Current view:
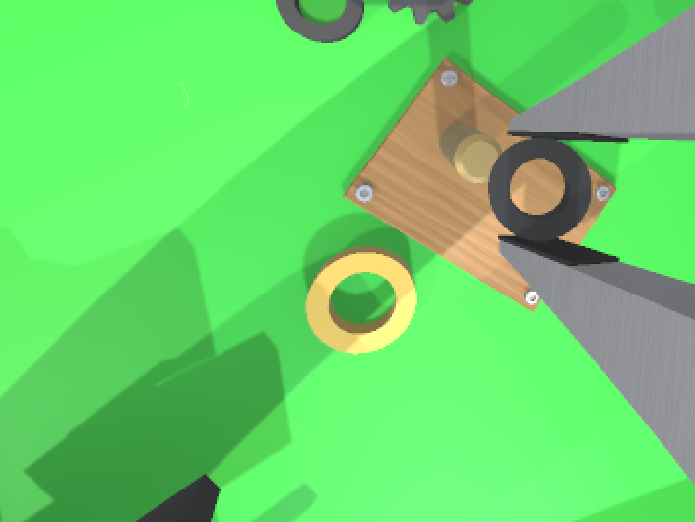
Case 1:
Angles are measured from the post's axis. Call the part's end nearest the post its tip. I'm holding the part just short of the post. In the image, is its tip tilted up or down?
Down
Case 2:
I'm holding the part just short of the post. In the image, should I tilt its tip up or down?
Up
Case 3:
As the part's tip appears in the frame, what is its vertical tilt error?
Tip tilted down
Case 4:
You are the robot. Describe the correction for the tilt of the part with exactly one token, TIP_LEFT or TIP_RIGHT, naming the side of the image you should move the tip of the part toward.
TIP_LEFT
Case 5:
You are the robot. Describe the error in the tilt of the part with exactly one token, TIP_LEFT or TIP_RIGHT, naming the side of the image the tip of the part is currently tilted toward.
TIP_RIGHT
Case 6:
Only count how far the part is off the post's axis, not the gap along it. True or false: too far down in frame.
True
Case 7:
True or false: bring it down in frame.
False
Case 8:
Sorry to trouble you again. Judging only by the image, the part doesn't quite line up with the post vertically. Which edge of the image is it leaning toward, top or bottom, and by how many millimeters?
Bottom, 6 mm
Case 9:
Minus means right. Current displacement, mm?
-13 mm
